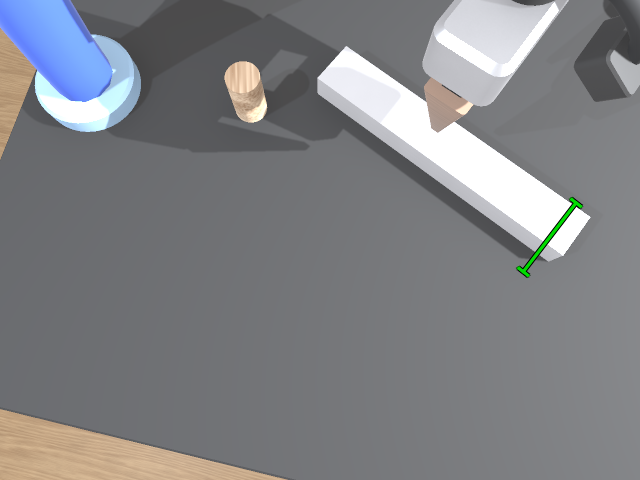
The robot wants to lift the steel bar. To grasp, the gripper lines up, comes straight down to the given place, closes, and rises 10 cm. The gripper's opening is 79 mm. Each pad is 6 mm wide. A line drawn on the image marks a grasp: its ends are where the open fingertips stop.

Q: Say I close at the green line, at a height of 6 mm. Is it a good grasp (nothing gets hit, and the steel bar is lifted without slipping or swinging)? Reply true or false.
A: false
